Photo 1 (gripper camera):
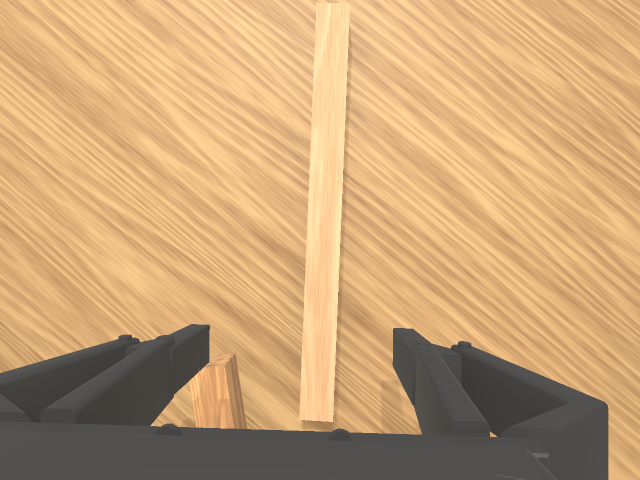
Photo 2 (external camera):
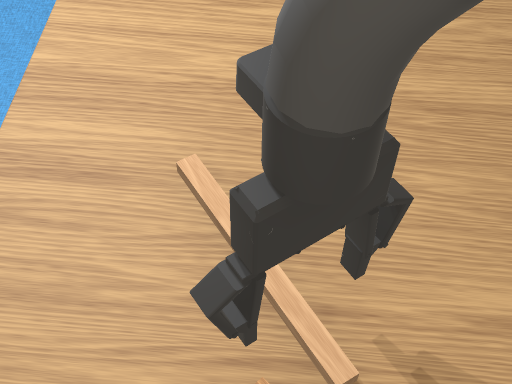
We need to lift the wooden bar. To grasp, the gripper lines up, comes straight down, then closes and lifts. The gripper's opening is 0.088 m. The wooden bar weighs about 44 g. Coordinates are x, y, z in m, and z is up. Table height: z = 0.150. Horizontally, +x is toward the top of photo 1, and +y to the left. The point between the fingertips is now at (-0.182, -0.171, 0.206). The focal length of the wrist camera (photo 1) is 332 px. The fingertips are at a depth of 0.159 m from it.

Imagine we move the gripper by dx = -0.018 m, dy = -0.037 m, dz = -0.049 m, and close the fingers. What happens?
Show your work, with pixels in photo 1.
Open fingertips: (297, 350) and (439, 353)
Their height above the table: 0.007 m
Way in: clear.
The fingers overlap it by 0.007 m from their tips.
Width at the pads: 0.021 m
Once gripped, the pads press on it head-on.
Weight: about 44 g
Center of mass: (325, 211), 0.087 m horizontally from the middle of where it's gripped
The pads can hold that.
Answer: It's held firmly, and lifts cleanly.
